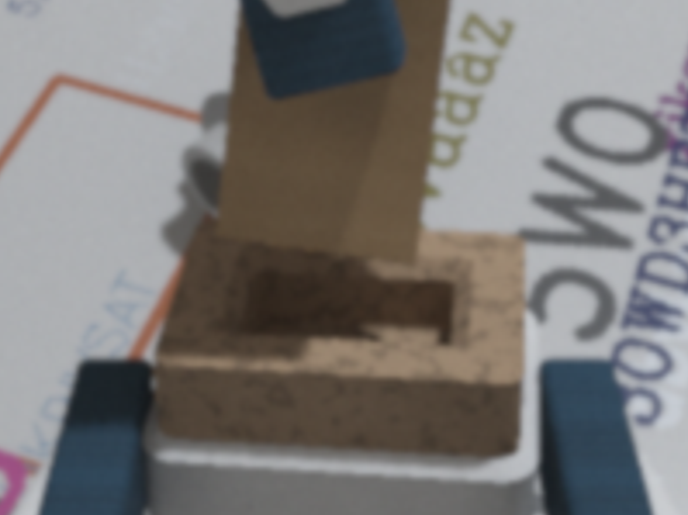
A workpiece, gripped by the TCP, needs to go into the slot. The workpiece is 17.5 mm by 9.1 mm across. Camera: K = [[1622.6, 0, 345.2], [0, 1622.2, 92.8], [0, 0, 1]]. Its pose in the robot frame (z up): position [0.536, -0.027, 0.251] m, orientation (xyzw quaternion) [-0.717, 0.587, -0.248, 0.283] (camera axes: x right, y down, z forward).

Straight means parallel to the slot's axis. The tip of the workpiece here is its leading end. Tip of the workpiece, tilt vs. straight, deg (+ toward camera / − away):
10°
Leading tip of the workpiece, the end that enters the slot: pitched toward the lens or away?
Toward the lens
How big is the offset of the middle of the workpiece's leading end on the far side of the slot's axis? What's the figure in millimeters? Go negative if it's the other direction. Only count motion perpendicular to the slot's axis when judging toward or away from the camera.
0.6
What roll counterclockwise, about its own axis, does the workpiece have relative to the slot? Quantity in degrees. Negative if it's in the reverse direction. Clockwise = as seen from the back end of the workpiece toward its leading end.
0
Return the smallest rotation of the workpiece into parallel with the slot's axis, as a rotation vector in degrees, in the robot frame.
[-4, -11, 2]
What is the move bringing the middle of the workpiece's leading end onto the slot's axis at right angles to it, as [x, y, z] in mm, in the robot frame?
[0.0, -2.5, 0.2]
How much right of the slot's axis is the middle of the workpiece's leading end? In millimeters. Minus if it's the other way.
-2.4
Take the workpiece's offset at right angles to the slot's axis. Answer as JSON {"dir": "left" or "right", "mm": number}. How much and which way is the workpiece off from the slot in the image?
{"dir": "left", "mm": 2.4}
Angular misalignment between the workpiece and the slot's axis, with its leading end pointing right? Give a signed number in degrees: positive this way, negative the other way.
-7
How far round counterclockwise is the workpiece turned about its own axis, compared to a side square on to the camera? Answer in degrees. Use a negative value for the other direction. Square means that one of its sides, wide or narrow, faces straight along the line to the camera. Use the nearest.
-4
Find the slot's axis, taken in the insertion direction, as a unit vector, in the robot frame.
[-0.30, -0.09, -0.95]
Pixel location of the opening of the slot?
[348, 294]
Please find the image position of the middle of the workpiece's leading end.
[320, 232]
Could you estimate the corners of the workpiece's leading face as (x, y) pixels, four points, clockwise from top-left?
[232, 201], [420, 227], [415, 265], [215, 237]
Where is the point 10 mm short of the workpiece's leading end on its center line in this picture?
[333, 126]
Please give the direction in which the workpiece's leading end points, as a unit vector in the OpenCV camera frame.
[-0.11, 0.95, 0.29]
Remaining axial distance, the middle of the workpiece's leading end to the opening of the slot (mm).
6.3 mm
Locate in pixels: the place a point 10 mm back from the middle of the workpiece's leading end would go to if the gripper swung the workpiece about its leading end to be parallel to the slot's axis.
[319, 134]
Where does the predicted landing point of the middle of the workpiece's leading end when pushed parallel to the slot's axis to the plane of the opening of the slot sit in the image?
[321, 291]
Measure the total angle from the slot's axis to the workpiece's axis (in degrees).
12
